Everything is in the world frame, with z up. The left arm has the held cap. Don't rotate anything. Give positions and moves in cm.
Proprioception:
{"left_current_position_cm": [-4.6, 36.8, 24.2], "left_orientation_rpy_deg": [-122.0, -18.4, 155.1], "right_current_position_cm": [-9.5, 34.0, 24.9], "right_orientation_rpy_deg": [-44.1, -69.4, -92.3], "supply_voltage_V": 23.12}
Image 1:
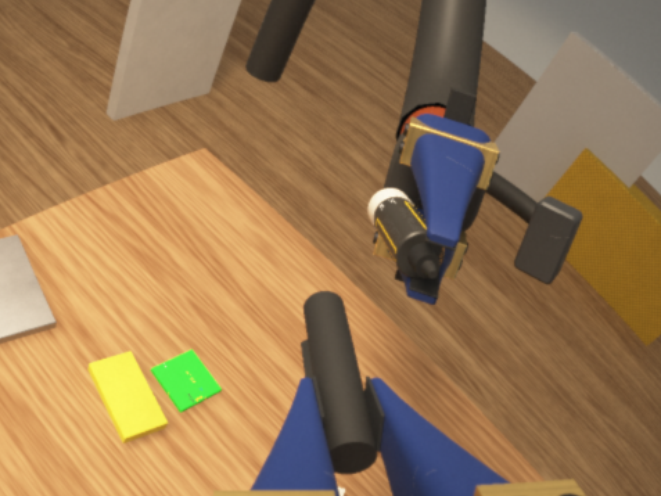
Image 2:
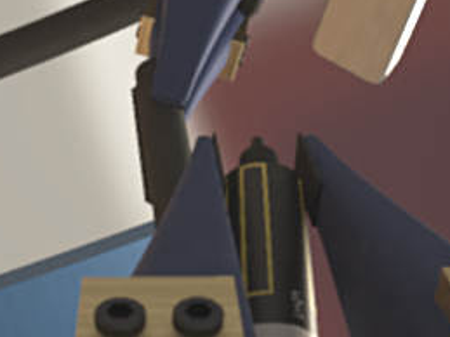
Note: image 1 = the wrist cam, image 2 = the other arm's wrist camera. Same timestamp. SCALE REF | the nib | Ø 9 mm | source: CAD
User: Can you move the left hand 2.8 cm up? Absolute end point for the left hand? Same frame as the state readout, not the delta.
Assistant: [-4.6, 36.8, 27.0]
